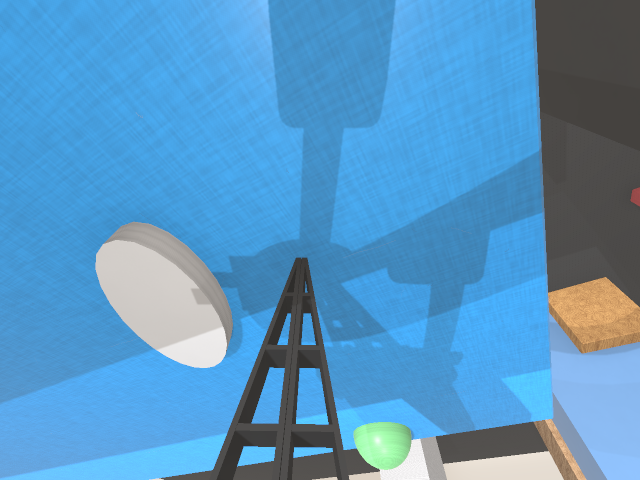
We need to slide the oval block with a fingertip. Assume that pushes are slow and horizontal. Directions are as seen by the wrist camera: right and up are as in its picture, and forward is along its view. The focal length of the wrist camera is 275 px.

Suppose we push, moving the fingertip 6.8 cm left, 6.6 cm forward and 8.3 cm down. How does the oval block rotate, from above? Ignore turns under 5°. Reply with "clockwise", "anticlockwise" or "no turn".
no turn

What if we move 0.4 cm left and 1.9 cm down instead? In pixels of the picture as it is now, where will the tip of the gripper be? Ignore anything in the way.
(294, 304)

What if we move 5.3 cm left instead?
(195, 265)

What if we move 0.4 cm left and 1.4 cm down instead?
(294, 294)

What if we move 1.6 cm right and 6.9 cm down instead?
(335, 404)

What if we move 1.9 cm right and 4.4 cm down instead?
(340, 354)

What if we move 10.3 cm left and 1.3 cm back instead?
(70, 268)
